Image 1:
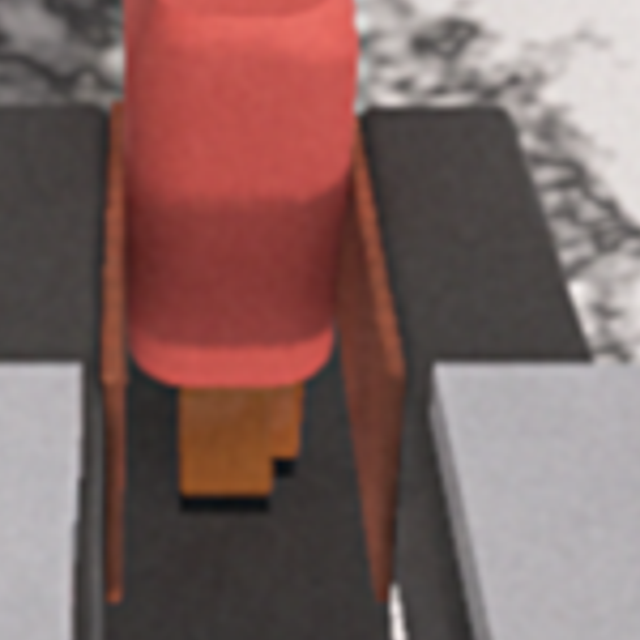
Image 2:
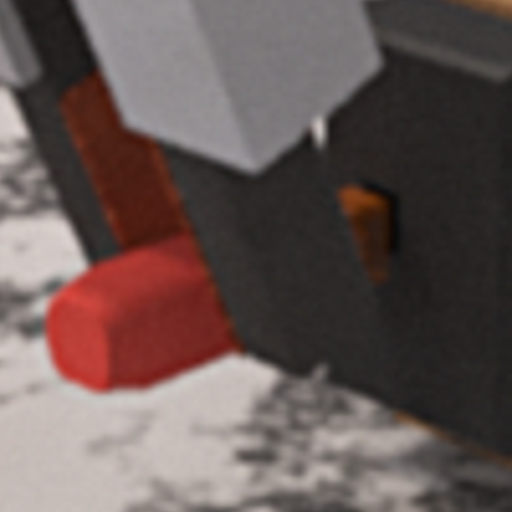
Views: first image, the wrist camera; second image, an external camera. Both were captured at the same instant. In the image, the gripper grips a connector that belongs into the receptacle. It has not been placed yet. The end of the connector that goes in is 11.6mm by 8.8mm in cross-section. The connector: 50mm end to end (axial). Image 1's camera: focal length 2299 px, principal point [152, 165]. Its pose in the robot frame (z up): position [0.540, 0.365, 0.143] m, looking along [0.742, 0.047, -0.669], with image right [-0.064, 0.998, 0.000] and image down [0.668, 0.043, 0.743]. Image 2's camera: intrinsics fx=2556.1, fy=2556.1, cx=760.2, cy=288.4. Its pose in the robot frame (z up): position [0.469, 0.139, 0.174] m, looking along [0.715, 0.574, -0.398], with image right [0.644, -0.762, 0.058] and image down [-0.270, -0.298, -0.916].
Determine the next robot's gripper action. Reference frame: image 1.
It's lined up and straight, so guide it straight in.

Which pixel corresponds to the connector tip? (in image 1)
[223, 431]

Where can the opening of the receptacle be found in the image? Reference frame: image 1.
[223, 448]

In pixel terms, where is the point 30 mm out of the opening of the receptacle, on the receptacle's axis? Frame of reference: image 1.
[233, 193]

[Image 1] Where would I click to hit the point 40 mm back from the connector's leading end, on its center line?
[238, 65]

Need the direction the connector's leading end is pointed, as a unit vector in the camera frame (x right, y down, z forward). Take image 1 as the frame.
[0.00, 0.67, 0.74]

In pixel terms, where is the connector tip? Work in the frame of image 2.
[369, 232]

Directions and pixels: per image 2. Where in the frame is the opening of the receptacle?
[381, 228]

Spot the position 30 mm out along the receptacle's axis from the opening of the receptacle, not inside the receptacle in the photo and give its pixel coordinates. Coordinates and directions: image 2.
[214, 292]

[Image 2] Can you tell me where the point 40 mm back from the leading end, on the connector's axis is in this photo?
[139, 321]

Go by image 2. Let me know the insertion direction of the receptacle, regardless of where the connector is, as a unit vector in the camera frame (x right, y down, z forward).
[0.59, -0.29, 0.75]

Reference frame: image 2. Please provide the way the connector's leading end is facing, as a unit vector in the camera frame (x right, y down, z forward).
[0.59, -0.29, 0.75]

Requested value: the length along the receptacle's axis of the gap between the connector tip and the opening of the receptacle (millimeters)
2.3 mm

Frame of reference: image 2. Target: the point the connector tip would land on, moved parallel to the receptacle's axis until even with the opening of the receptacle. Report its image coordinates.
[381, 228]

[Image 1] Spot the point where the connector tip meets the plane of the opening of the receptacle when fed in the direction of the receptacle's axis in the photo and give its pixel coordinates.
[223, 448]
